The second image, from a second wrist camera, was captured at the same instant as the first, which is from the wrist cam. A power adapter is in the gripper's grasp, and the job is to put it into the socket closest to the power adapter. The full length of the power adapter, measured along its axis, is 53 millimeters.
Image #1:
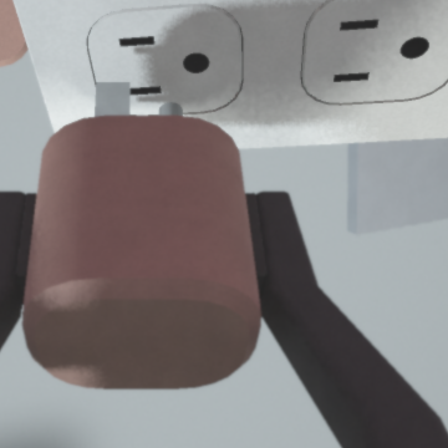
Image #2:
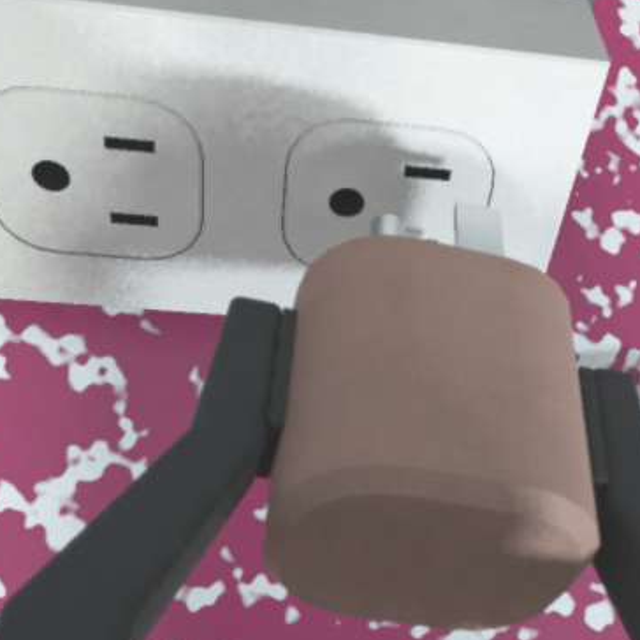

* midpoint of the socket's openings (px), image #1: [166, 65]
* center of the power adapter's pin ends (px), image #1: [140, 110]
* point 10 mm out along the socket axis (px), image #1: [165, 100]
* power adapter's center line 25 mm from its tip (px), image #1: [140, 205]
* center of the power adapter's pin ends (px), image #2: [428, 234]
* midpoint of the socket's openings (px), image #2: [386, 206]
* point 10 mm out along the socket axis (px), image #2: [389, 249]
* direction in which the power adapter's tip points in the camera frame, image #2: [0.00, -0.77, 0.64]
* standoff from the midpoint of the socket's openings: 9 mm
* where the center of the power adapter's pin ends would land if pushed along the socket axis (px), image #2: [423, 194]
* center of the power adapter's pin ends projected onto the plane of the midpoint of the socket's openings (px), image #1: [142, 77]

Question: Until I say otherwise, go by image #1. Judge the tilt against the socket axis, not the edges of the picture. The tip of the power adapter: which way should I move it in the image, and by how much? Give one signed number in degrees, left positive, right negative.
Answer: -2°

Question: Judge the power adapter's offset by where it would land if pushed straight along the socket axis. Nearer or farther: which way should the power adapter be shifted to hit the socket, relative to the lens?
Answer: Nearer

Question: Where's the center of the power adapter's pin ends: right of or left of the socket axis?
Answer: left

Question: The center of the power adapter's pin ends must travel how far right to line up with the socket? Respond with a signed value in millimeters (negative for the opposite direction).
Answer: 5

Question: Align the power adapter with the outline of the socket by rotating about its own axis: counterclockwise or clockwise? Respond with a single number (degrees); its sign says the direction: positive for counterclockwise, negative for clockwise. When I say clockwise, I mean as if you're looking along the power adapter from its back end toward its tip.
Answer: 7

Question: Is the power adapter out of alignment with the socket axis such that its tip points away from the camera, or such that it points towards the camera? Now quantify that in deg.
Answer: 4° away

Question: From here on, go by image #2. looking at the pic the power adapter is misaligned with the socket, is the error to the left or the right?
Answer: to the right

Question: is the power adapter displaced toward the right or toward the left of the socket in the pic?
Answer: toward the right
